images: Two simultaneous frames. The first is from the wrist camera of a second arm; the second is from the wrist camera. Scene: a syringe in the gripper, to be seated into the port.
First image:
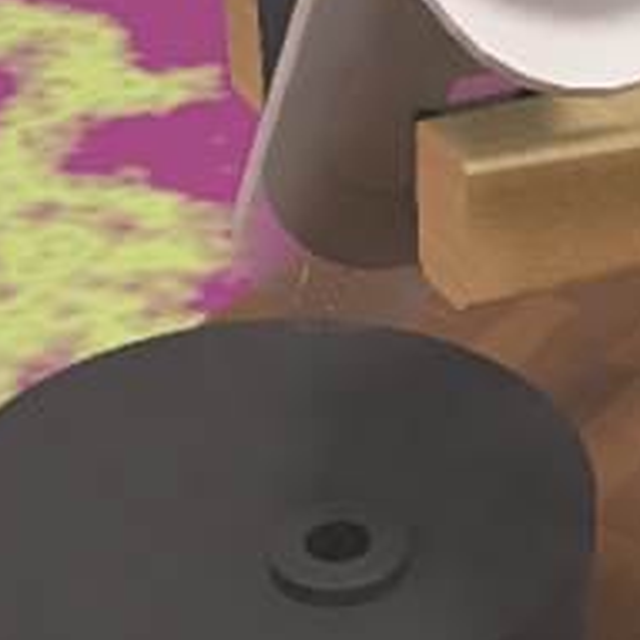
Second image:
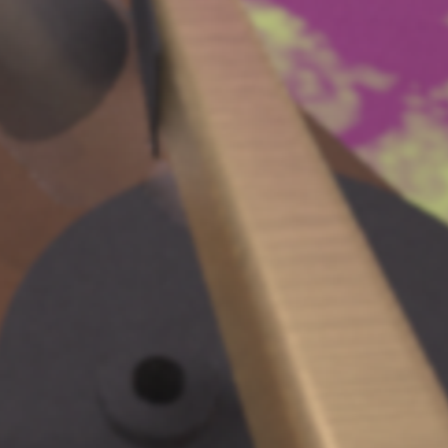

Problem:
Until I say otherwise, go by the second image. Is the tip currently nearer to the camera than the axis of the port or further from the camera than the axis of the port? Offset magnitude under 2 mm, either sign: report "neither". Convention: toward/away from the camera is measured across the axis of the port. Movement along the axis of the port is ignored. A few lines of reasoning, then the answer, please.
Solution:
The second image: tip at (188, 214), port at (158, 380)
The first image: tip at (308, 317), port at (338, 541)
Let g be the gap along the axis, d the offset away from the second image's camera, and s the offset to the right in the second image
s ≈ 3.6 mm
In the second image it looks 20.8 mm out along the axis: 0.64 g + 0.77 d - 0.01 s = 20.8
In the first image it looks 26.7 mm out along the axis: 0.8 g - 0.14 d + 0.59 s = 26.7
Solving: g = 31.0 mm, d = 1.3 mm
So: neither
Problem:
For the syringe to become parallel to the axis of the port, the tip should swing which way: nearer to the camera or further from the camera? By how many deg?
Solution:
Nearer, 6 degrees
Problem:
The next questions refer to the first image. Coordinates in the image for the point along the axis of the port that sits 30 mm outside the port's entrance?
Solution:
(327, 338)
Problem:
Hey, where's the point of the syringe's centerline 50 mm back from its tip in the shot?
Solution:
(401, 84)
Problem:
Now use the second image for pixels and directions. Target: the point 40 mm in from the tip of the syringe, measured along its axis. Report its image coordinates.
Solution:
(27, 32)
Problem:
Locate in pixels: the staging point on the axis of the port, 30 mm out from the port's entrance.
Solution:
(162, 226)
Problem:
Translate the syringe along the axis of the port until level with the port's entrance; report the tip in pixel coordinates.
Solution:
(182, 374)
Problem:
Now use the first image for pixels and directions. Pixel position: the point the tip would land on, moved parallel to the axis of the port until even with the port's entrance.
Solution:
(320, 527)
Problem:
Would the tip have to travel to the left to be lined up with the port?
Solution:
No
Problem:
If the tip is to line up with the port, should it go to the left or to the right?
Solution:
Right
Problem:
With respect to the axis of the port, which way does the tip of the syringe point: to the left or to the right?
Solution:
Left
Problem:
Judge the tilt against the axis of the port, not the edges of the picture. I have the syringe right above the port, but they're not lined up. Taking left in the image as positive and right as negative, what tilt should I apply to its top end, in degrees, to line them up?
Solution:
12°
